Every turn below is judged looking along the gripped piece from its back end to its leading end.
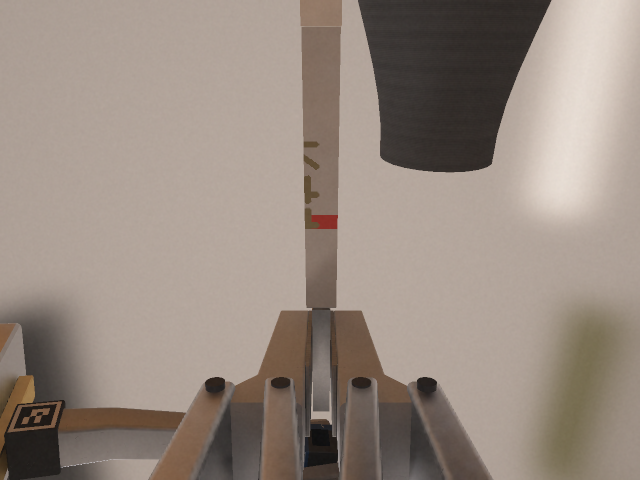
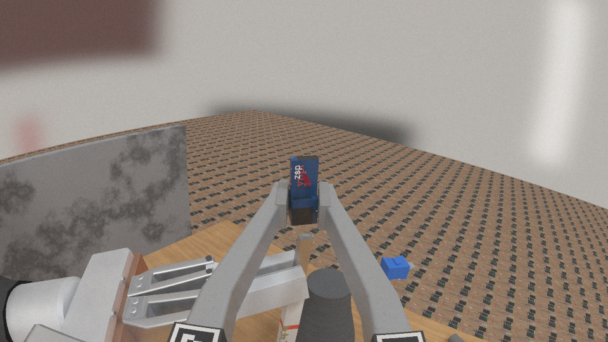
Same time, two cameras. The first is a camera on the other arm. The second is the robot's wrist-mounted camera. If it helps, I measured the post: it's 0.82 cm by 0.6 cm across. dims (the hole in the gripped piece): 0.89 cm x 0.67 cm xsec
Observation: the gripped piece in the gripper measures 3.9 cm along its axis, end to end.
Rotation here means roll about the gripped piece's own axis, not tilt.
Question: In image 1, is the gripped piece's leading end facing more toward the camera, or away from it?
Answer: toward
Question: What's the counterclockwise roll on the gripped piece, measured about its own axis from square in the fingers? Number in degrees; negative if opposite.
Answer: 13
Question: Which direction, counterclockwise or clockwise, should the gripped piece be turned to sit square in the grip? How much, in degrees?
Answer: clockwise, 13°
